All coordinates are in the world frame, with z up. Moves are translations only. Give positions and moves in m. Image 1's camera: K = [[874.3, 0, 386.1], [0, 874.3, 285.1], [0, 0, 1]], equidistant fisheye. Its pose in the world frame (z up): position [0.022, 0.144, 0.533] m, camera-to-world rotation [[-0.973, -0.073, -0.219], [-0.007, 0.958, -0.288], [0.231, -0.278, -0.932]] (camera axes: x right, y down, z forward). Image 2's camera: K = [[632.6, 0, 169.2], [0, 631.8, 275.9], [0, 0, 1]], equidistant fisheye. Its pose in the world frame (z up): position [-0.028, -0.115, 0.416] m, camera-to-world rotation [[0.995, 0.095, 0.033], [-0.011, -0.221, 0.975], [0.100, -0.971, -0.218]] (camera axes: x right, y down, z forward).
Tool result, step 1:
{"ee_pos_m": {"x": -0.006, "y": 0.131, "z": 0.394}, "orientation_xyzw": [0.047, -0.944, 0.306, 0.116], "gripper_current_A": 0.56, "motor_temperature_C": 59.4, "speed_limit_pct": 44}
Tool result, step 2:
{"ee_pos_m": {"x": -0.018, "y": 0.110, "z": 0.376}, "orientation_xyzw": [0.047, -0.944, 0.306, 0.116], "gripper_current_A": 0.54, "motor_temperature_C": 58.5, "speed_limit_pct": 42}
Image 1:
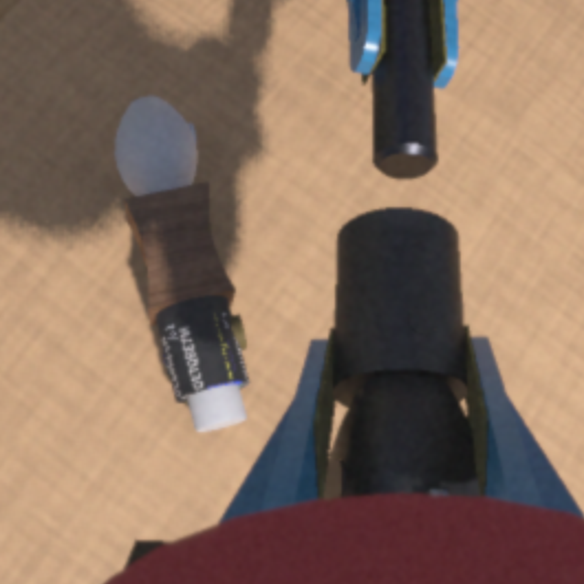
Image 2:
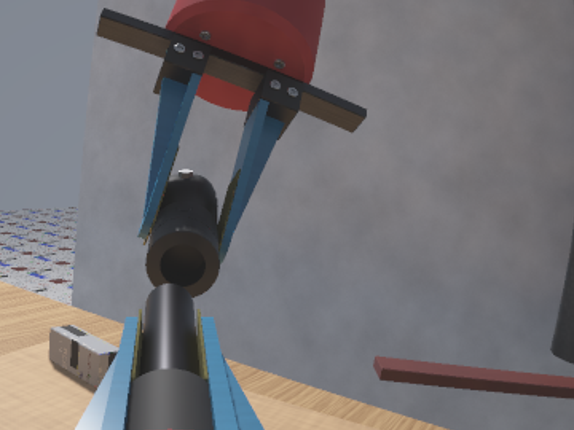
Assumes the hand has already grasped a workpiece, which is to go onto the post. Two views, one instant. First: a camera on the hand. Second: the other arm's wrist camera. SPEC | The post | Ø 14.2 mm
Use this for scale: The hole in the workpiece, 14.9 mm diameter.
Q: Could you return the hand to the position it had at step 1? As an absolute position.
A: {"x": -0.006, "y": 0.131, "z": 0.394}

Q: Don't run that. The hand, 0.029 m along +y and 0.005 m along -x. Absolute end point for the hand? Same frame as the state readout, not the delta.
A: {"x": -0.023, "y": 0.139, "z": 0.376}

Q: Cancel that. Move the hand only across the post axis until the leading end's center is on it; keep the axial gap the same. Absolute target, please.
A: {"x": -0.022, "y": 0.111, "z": 0.370}

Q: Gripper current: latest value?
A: 0.54 A
